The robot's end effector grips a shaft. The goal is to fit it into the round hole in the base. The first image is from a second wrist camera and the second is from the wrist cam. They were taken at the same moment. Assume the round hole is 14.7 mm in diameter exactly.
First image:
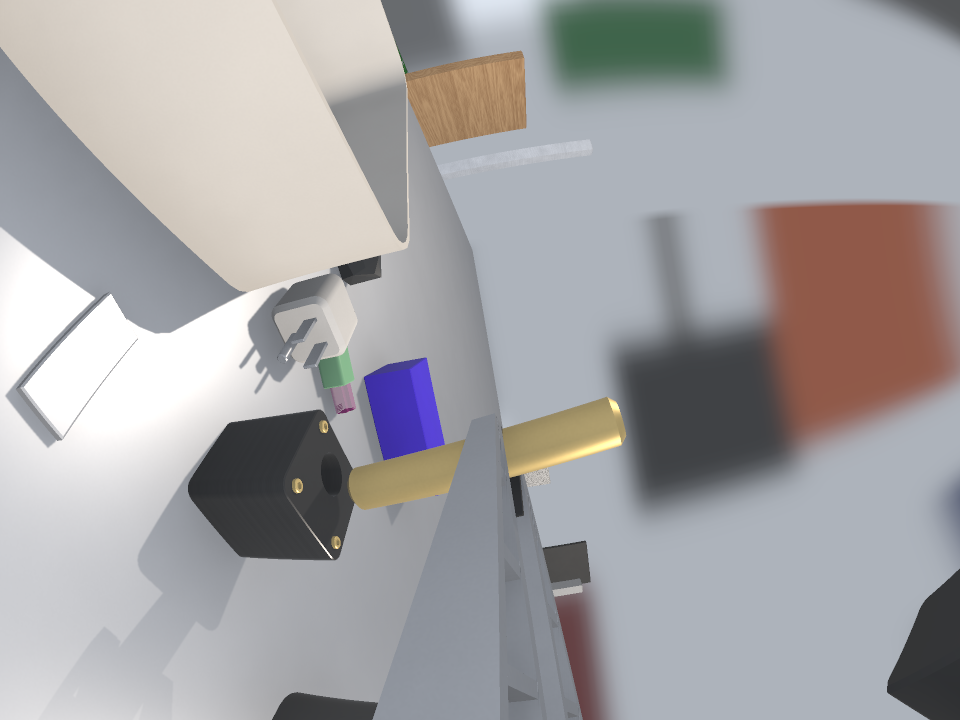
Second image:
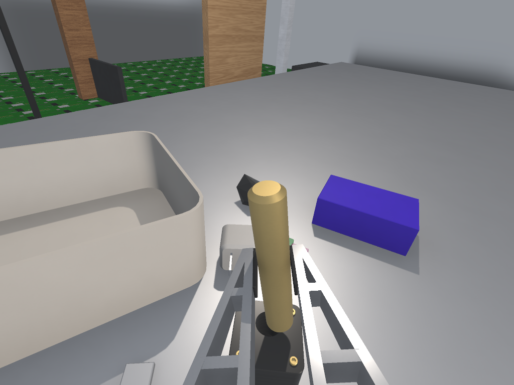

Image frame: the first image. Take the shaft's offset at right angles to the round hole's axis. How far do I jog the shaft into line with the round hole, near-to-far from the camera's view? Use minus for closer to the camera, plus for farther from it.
-1.8 mm

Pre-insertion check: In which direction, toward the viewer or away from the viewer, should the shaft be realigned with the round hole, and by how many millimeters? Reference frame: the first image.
Toward the viewer, 1.8 mm

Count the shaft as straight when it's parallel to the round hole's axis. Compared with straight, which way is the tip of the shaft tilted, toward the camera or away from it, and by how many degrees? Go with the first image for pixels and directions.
Away from the camera, 7.6°

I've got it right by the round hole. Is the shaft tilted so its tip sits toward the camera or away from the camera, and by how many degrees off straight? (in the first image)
Tip away from the camera, 7.6°

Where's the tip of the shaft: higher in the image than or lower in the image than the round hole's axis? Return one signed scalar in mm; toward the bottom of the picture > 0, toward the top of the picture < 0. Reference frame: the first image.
5.7

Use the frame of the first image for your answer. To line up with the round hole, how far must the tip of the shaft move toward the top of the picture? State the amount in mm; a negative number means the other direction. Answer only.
5.7

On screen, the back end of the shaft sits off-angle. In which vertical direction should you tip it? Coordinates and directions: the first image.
Down

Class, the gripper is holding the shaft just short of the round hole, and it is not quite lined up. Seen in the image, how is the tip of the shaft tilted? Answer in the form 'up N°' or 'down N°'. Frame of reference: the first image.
down 6.3°
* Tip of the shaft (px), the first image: (356, 489)
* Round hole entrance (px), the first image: (331, 474)
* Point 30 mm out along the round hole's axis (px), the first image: (417, 465)
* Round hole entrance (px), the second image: (268, 323)
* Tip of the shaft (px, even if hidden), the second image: (279, 321)
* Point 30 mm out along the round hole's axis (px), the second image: (274, 289)
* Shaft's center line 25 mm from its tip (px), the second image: (276, 291)
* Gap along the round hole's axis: 7.6 mm
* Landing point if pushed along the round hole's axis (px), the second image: (278, 329)
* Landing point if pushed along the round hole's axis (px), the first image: (336, 491)
